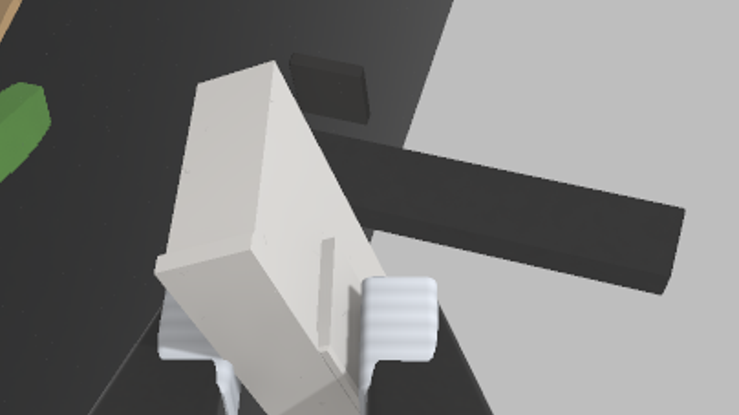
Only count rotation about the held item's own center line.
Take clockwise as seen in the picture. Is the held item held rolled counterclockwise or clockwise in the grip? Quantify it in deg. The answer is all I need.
counterclockwise, 20°
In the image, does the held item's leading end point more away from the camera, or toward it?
away
